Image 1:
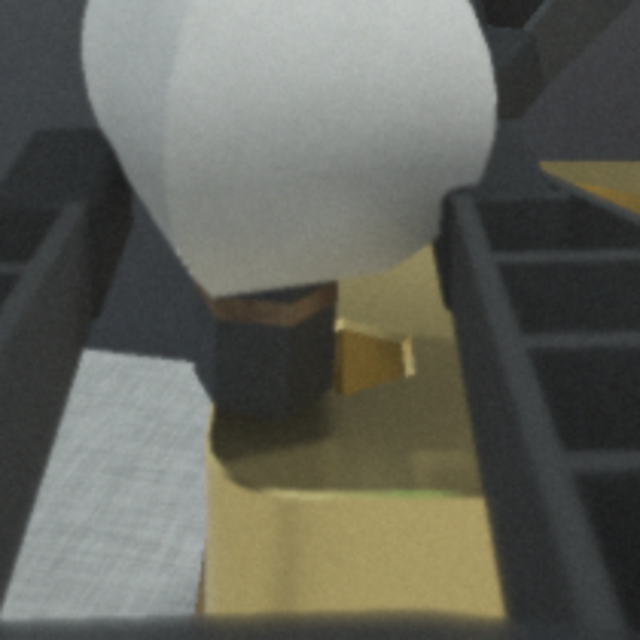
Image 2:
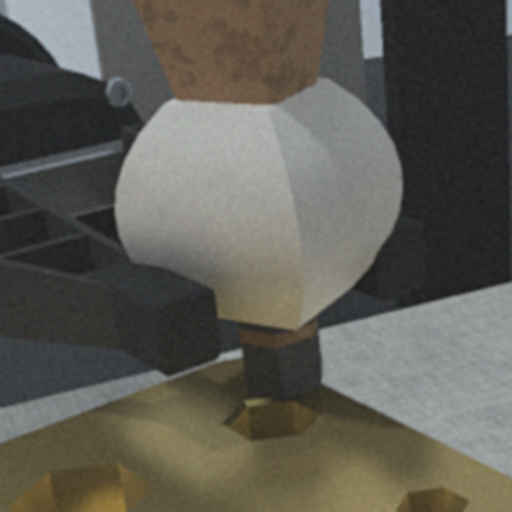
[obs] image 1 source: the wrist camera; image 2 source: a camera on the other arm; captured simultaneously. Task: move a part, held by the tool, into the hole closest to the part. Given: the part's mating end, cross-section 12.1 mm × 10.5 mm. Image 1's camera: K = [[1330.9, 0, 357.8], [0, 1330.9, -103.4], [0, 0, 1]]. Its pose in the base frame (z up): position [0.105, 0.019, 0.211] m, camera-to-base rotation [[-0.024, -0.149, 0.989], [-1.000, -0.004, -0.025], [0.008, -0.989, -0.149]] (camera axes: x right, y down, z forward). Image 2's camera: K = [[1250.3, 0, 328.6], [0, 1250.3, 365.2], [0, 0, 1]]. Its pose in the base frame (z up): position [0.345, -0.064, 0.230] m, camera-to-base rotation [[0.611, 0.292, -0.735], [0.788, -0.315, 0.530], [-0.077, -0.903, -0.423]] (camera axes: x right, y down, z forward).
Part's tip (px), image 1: (262, 383)
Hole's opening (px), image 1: (343, 354)
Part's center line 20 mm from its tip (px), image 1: (271, 158)
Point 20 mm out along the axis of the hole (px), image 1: (345, 141)
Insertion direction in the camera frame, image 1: [-0.01, 0.99, 0.15]
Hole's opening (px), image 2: (273, 417)
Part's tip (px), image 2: (286, 380)
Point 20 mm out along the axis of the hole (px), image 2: (258, 279)
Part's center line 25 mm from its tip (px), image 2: (263, 214)
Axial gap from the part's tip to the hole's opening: 0.8 mm
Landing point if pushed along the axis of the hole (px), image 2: (286, 385)
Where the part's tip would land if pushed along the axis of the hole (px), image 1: (262, 392)

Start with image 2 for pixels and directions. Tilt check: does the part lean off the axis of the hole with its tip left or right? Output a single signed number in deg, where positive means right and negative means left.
1.7

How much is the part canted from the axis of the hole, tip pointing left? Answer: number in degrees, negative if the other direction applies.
-1.7

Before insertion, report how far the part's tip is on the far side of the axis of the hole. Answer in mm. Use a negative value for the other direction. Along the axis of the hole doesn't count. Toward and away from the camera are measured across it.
9.3

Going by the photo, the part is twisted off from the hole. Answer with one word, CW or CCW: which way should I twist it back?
CW

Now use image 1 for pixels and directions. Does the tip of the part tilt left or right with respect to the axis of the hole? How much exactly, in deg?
2.1 degrees left

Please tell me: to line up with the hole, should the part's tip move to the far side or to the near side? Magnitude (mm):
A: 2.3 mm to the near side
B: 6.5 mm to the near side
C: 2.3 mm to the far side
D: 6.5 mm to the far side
D
